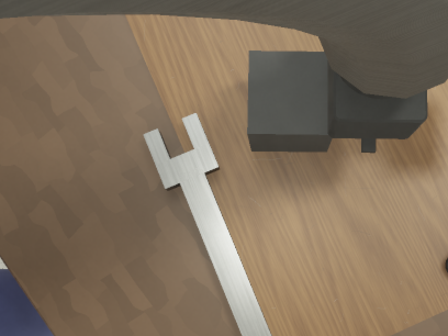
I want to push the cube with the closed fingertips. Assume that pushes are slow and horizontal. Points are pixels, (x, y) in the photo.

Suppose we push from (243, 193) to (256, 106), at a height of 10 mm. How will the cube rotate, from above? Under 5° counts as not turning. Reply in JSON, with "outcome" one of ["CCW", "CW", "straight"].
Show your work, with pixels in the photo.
In the photo, it goes mostly up.
The center of mass is at (290, 104). Projected to the push's height, it's at (289, 111).
The push's line passes left of the center of mass.
Pushing up, left of the center of mass, turns it clockwise.
Answer: {"outcome": "CW"}
